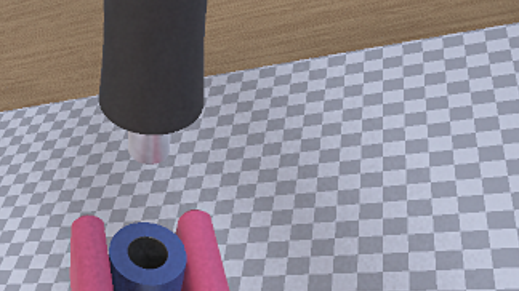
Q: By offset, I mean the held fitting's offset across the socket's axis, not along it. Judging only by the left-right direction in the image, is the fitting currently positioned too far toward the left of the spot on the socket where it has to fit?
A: Yes

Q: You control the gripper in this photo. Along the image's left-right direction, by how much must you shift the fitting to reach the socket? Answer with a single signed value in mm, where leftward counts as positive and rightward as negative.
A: -1.8 mm

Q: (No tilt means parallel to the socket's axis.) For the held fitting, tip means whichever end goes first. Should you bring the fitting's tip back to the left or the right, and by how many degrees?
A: The left, 3°

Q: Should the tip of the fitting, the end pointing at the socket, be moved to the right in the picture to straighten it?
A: No

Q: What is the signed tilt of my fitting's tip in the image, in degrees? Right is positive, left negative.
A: 3°

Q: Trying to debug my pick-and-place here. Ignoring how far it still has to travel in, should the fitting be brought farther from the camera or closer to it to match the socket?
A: Closer

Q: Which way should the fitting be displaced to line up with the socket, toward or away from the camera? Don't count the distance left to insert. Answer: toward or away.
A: toward

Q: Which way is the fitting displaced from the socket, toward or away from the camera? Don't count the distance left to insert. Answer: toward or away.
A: away
